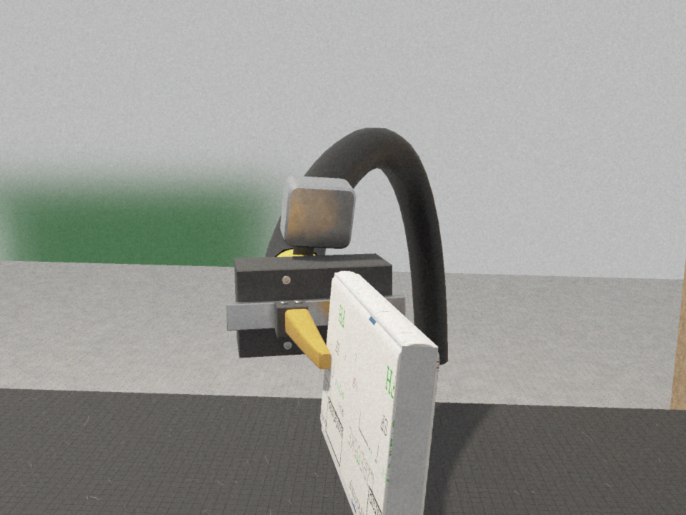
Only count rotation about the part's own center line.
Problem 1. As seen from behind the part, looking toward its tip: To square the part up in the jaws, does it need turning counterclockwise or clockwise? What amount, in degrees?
clockwise, 5.5 degrees

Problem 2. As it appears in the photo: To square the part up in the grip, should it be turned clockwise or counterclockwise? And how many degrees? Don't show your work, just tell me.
counterclockwise, 5.5 degrees

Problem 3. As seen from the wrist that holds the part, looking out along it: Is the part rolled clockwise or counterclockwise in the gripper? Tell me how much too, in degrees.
counterclockwise, 5.5 degrees
